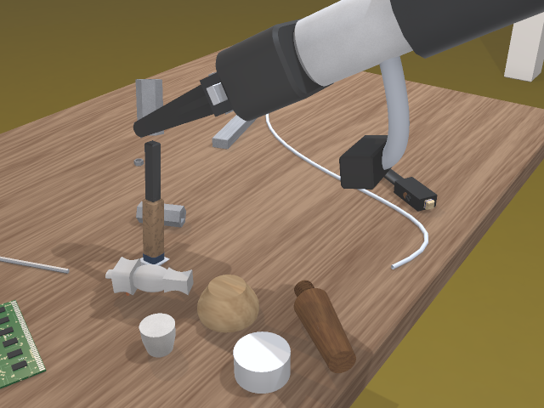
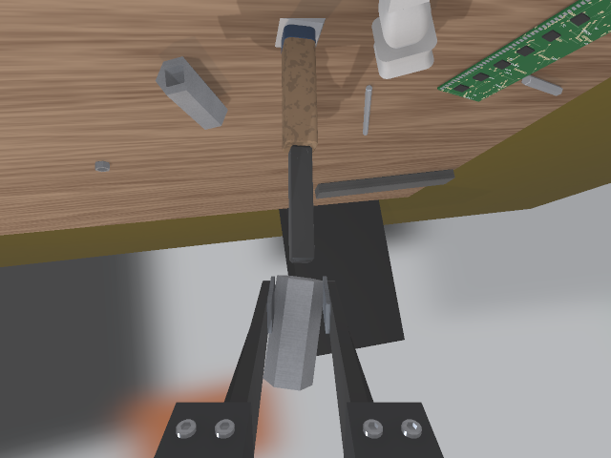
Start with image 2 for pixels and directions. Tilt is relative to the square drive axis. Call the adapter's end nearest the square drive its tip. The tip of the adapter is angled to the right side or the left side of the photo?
It is angled to the right side.

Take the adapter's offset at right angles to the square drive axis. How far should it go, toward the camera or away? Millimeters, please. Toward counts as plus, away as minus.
+1.7 mm

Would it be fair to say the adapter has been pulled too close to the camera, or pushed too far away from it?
pushed

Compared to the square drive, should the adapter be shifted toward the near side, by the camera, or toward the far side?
Toward the near side, 1.7 mm.

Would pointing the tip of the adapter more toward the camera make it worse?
Yes
